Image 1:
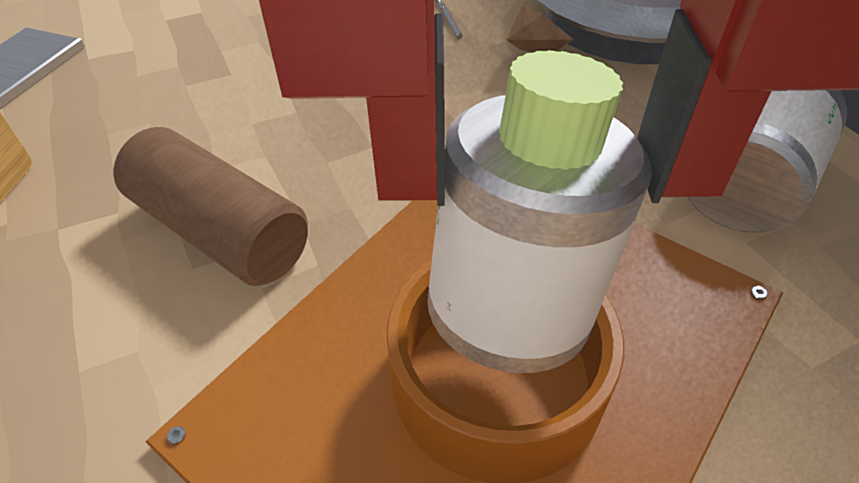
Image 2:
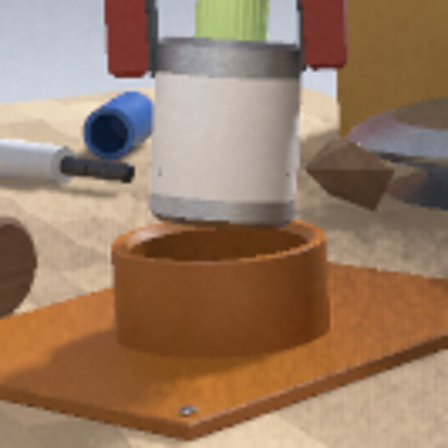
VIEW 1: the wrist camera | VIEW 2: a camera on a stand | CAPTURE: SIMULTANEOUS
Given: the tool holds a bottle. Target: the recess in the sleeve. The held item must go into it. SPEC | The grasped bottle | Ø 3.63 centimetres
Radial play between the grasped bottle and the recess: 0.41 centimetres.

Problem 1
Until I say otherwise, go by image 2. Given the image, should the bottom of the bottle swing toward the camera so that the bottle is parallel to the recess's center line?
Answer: no
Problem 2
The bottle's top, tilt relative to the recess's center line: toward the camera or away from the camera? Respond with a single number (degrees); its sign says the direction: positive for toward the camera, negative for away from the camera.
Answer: -6
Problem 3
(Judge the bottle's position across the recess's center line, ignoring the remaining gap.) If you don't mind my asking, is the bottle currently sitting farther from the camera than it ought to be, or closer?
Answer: farther
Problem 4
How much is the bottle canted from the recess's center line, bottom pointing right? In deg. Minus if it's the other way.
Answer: -6
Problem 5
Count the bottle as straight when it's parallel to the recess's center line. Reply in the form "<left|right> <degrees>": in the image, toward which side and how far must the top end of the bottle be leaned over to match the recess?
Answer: left 6
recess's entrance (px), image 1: [503, 328]
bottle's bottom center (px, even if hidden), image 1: [507, 311]
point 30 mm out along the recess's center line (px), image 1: [515, 240]
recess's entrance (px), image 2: [218, 238]
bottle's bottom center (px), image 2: [220, 221]
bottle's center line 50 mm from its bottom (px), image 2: [231, 18]
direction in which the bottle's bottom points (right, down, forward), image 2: [-0.06, 1.00, -0.04]
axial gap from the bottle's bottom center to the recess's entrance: 3.7 mm
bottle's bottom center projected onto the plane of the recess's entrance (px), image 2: [221, 236]
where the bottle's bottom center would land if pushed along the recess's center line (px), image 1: [506, 320]
